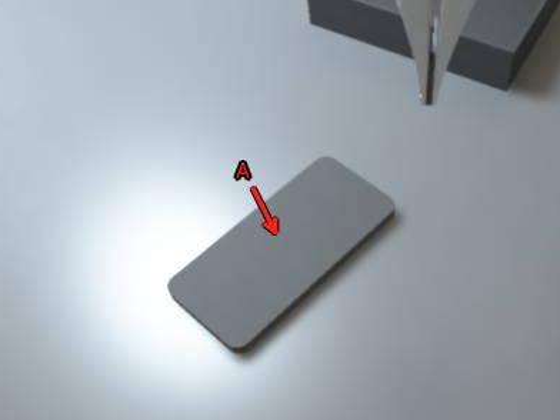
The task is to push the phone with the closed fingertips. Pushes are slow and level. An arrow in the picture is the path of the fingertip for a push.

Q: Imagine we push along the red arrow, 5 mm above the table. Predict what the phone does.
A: It slides along with almost no turn.
